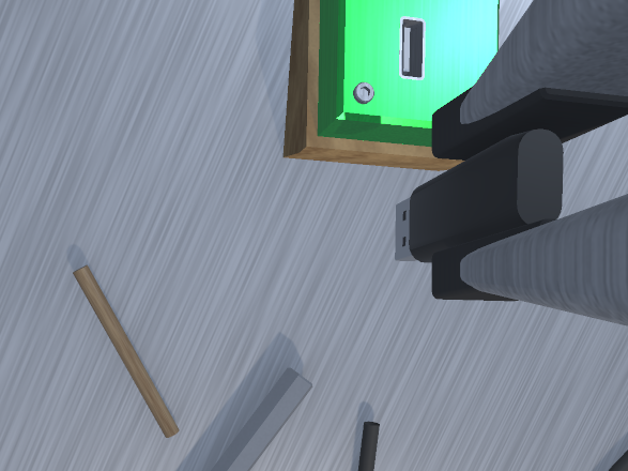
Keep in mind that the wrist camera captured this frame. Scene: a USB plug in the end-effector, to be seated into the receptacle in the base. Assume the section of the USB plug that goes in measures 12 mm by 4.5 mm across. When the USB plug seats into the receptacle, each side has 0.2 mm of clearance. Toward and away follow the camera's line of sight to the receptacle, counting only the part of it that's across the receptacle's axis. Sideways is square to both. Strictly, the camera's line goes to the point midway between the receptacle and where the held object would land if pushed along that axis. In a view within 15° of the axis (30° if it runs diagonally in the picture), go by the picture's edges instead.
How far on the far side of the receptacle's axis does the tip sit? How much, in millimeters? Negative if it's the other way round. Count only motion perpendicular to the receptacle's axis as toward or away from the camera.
-25.8

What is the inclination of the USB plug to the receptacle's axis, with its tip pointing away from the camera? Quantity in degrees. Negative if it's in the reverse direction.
+6.1

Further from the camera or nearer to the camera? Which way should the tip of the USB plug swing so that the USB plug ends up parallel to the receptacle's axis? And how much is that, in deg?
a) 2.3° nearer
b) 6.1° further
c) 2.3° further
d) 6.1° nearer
d
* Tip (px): (405, 232)
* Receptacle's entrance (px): (412, 48)
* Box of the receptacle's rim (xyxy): [401, 18, 423, 77]
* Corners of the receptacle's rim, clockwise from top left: (402, 18), (423, 21), (421, 77), (401, 75)
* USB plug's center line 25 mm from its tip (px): (454, 212)
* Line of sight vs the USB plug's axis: 21.6°
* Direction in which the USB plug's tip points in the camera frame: [-0.12, -0.04, 0.99]
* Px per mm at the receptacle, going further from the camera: 4.1
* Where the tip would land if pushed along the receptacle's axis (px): (397, 235)
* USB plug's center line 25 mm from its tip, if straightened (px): (468, 208)
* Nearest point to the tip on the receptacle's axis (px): (420, 41)
